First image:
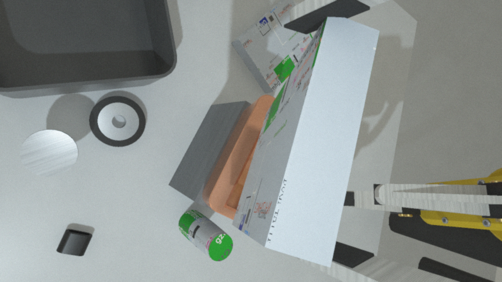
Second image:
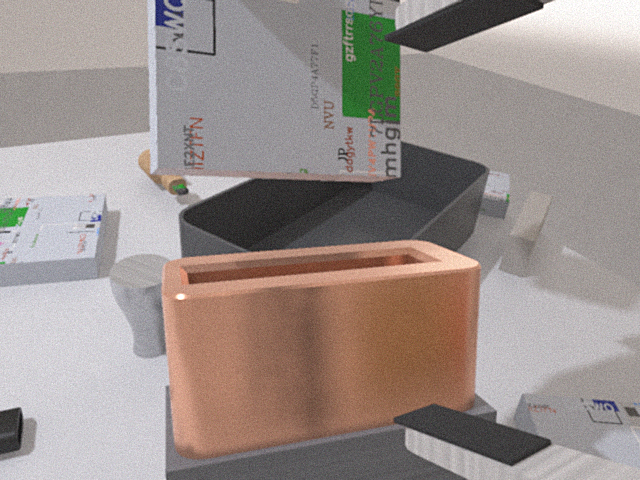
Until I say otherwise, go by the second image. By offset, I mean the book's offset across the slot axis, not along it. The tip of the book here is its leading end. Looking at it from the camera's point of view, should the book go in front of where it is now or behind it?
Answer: front
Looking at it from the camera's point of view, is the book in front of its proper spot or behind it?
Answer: behind
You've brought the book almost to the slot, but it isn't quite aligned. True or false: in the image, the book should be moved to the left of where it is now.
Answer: False
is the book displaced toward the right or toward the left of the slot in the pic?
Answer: toward the left
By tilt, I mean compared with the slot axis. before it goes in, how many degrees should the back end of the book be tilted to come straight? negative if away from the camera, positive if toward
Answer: +10°
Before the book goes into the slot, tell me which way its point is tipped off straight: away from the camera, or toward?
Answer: Toward
